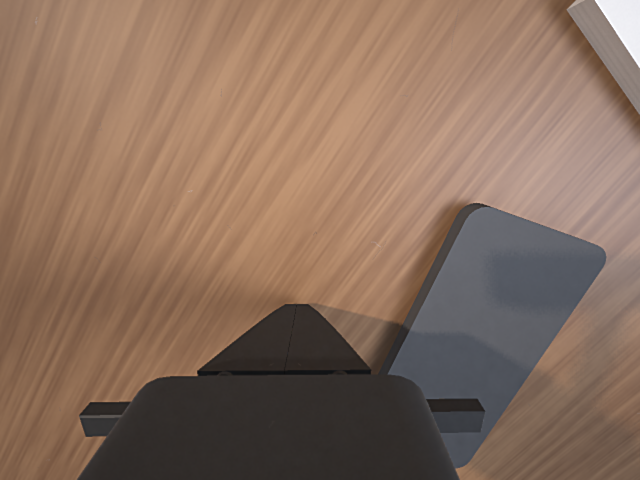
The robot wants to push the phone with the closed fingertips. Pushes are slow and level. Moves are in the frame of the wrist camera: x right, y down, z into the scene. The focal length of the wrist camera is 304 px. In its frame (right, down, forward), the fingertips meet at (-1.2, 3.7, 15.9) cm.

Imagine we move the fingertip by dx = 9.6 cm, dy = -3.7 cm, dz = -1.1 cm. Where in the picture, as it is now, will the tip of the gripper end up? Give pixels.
(491, 239)

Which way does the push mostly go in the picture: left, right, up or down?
right

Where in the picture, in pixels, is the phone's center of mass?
(464, 353)

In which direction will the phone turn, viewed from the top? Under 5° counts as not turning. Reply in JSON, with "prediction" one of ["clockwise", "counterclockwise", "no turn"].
{"prediction": "clockwise"}

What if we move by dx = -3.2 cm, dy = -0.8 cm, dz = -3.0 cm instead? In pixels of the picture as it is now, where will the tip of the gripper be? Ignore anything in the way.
(215, 307)

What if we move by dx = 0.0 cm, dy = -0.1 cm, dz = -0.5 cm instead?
(296, 309)

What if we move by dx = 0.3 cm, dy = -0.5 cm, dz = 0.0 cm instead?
(302, 300)
